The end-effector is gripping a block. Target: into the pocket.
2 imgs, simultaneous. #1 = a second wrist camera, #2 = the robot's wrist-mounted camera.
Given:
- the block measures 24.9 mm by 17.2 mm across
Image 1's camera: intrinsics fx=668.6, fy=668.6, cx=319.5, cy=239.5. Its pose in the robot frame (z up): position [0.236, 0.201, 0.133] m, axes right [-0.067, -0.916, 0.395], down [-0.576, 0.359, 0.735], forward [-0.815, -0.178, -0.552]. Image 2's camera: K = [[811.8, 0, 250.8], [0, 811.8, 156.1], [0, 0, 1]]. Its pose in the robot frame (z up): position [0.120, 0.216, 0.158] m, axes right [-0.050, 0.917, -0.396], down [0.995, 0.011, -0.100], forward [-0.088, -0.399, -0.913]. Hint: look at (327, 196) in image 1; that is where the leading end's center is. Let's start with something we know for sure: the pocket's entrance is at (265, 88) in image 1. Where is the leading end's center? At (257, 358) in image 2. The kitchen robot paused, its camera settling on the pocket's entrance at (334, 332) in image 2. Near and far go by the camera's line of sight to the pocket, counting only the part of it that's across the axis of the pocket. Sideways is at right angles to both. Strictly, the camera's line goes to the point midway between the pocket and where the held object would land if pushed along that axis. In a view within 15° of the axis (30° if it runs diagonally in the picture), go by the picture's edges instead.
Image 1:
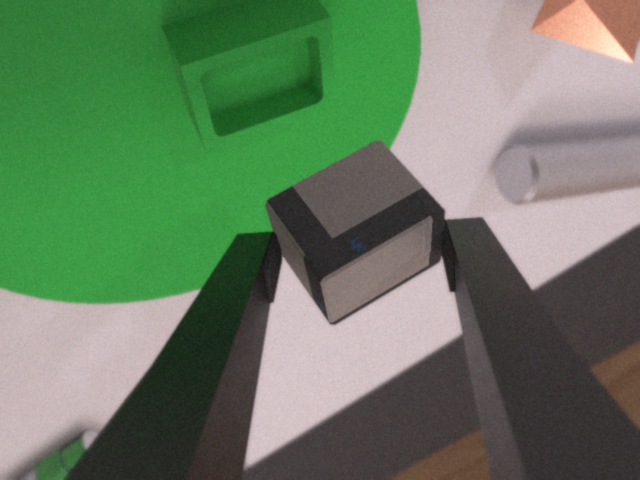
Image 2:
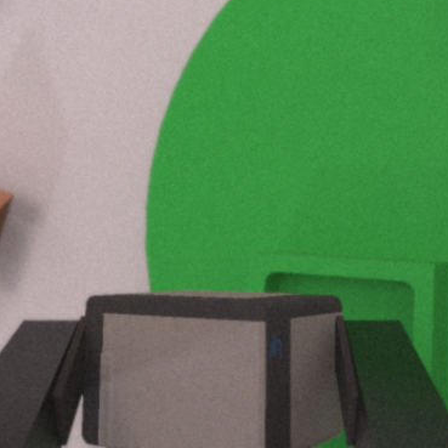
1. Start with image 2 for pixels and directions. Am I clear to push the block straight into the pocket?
Not yet. Tilt the block's back end 3.3° down in the image and 6.8° towards the camera, pivoting on its leading end. Twist it 3.1° clockwise, as seen from its back end. Then push it straight in.
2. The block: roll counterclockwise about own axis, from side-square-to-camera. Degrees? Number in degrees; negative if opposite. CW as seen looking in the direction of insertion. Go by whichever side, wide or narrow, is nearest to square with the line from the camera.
-13.5
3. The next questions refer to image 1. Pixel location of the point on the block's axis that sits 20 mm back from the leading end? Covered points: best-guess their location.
(386, 270)
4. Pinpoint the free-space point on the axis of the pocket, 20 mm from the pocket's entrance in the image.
(300, 148)
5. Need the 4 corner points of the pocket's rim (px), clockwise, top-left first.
(198, 73), (318, 34), (324, 101), (216, 139)
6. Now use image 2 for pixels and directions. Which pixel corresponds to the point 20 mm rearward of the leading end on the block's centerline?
(165, 377)
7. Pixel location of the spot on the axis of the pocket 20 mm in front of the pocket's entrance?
(293, 345)
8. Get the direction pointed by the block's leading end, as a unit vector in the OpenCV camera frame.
[0.51, 0.11, 0.85]
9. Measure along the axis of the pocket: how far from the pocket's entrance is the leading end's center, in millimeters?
33.8 mm
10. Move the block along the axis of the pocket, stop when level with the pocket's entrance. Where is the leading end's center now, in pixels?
(334, 333)
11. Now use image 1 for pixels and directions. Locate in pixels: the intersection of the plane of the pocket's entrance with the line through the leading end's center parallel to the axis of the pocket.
(265, 87)
